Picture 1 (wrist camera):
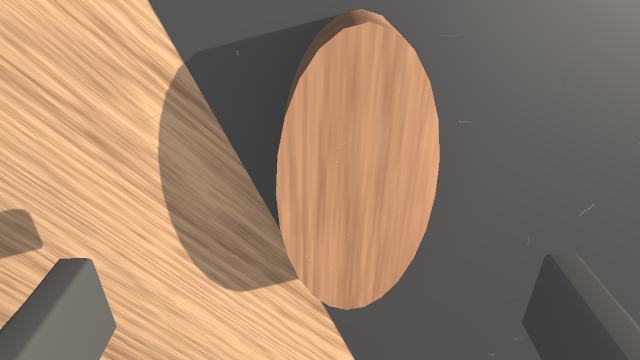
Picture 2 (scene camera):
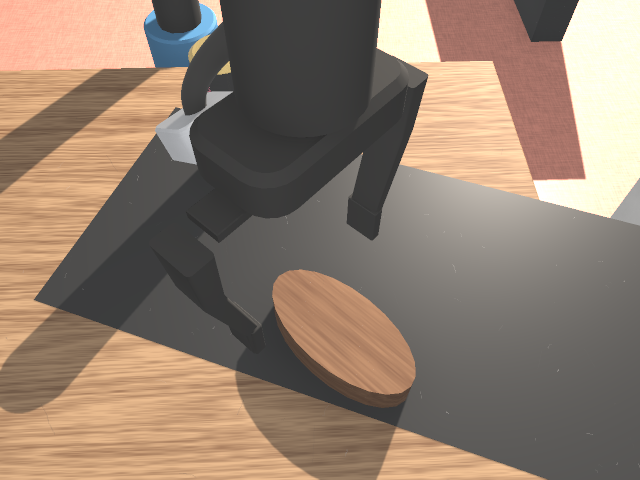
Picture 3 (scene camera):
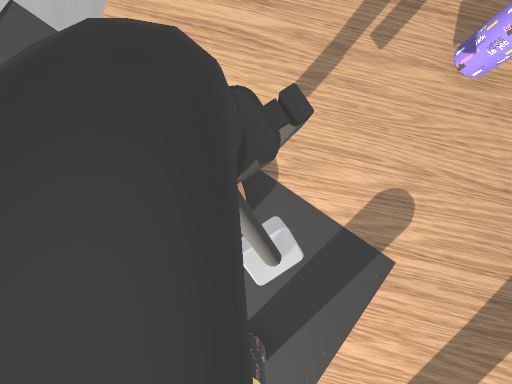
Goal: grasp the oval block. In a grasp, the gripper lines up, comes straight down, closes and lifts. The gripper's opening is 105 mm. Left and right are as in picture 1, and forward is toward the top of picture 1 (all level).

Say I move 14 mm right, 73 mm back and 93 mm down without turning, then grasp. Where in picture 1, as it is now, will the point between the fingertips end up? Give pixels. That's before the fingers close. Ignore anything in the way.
(344, 262)

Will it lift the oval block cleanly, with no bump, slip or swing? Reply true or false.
true

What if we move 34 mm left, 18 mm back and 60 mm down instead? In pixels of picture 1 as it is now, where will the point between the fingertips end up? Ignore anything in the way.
(232, 214)

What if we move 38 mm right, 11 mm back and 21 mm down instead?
(444, 268)

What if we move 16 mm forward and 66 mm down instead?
(318, 128)

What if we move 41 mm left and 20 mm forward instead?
(136, 228)
